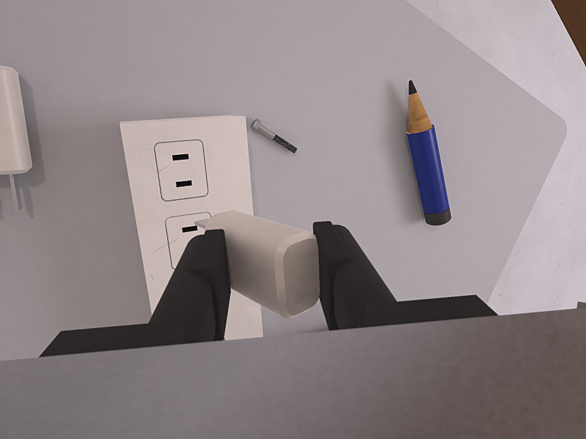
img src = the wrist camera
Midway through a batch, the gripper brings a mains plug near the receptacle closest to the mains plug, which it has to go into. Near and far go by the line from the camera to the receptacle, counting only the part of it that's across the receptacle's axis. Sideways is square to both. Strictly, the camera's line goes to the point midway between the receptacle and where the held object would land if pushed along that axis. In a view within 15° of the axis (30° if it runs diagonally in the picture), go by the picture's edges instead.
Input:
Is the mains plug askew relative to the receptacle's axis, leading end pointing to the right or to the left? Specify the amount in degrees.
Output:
18 degrees left

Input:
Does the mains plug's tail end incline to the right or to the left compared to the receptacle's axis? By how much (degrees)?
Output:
18 degrees right

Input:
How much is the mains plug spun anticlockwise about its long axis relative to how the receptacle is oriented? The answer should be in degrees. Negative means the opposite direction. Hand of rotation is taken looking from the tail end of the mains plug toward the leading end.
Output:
0

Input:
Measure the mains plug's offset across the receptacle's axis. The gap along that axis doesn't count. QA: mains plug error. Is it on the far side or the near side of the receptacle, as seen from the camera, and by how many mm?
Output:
Near side, 9.0 mm

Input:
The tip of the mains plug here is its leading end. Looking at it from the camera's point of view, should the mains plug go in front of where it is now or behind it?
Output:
behind

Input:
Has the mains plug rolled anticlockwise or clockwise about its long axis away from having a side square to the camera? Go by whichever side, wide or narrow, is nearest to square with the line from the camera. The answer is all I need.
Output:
Anticlockwise

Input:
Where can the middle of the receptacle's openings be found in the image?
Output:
(191, 241)

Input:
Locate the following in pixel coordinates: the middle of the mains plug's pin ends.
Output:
(202, 235)

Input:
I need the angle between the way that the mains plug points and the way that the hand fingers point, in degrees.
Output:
37

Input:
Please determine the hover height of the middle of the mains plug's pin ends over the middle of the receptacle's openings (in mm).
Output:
25.5

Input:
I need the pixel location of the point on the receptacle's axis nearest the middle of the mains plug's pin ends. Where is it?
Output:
(199, 258)

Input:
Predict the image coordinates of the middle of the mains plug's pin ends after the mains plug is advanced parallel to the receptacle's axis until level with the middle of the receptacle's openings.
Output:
(193, 220)
